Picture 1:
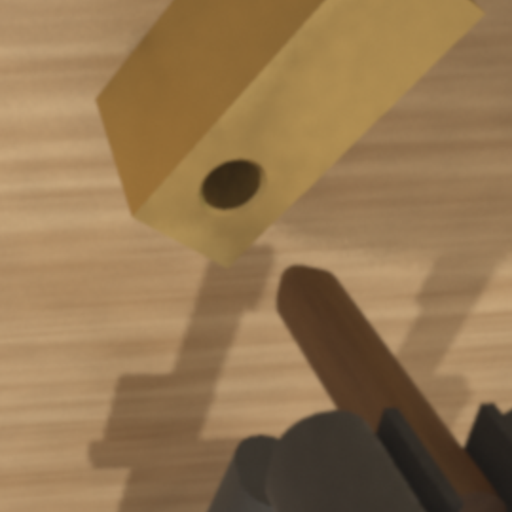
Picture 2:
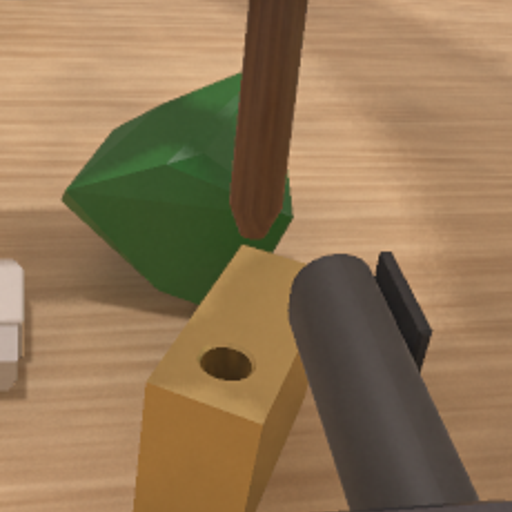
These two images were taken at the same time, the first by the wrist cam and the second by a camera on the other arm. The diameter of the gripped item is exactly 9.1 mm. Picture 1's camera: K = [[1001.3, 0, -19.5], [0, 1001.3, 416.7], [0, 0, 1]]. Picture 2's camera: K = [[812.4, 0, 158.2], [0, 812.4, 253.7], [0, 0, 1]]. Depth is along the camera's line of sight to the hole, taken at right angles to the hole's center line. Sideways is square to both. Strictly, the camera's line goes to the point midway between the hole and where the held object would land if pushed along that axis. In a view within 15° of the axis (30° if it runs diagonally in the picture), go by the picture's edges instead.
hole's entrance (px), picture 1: (232, 188)
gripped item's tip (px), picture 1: (294, 277)
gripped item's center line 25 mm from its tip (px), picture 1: (362, 378)
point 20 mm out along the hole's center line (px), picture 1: (266, 266)
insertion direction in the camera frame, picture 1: [-0.09, -0.74, 0.67]
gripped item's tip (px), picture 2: (252, 234)
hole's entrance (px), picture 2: (226, 360)
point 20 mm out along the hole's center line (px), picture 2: (241, 272)
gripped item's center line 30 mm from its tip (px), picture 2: (271, 58)
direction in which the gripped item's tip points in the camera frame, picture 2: [-0.06, 0.92, 0.39]
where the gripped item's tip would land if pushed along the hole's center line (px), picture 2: (232, 351)
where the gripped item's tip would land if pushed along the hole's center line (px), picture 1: (246, 173)
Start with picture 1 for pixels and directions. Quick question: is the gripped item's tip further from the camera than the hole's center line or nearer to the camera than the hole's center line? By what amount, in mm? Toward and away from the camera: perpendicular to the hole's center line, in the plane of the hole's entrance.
nearer, 1.5 mm
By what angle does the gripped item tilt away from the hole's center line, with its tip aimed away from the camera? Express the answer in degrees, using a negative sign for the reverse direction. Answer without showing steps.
9
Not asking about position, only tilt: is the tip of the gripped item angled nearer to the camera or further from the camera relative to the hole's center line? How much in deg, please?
further, 9 degrees
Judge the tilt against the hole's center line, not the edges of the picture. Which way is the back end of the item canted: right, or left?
It's canted right.
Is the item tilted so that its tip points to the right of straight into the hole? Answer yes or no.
no
